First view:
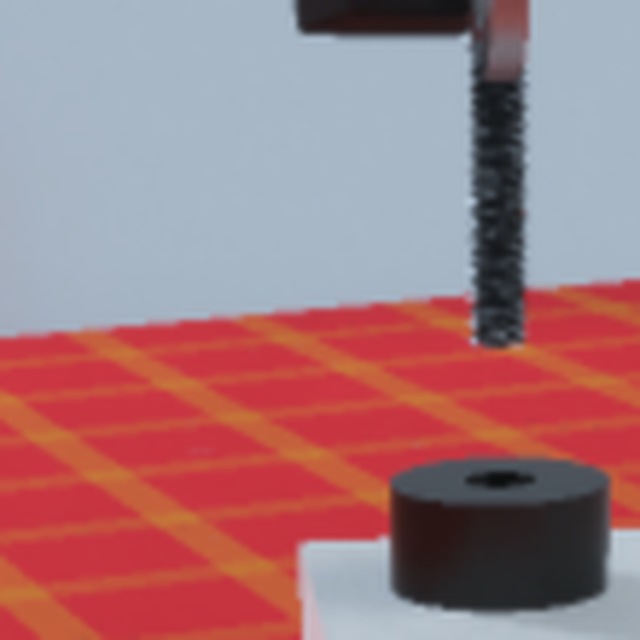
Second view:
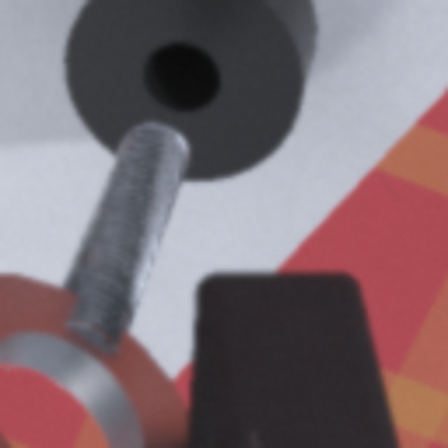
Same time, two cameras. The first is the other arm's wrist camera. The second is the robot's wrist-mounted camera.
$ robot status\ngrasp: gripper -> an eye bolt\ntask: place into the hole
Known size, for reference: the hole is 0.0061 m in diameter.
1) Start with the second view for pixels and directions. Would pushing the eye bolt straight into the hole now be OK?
Yes. It's lined up and straight, so push it straight in.

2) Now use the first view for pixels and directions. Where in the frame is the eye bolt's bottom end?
(498, 343)

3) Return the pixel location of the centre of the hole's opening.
(499, 479)

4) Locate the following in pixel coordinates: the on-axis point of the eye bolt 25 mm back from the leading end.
(498, 31)

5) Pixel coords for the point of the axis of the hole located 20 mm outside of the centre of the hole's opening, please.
(499, 240)

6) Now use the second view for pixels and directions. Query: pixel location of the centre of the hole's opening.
(181, 77)

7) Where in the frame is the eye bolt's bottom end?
(155, 151)

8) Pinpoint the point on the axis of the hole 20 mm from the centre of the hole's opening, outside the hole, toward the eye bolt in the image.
(128, 214)

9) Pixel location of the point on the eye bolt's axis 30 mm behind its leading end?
(52, 419)

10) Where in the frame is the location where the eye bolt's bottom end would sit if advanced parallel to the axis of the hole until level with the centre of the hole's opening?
(184, 78)

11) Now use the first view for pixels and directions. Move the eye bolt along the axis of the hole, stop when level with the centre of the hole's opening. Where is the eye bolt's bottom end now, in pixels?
(498, 479)
